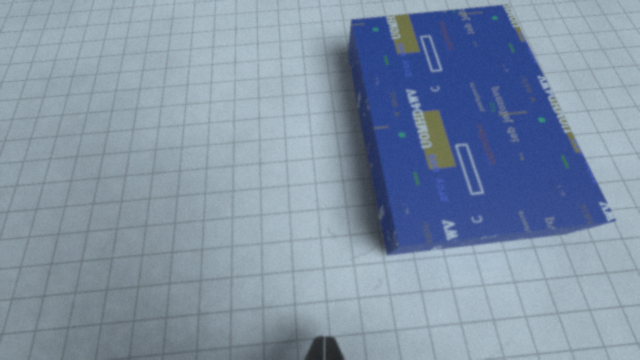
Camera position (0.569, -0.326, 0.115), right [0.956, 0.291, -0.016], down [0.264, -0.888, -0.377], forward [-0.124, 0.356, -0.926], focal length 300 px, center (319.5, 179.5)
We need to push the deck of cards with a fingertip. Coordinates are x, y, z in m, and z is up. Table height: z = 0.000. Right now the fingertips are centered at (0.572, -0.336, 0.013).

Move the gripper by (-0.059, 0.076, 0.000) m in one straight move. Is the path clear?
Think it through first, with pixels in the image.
Path of the gripper's tip: (324, 340) to (241, 95)
Height above the table: 0.013 m to 0.013 m
Nothing is in the way.
Answer: Yes.

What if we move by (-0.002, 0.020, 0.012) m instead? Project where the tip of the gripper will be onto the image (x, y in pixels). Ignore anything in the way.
(336, 268)

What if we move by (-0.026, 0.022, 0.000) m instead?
(269, 245)
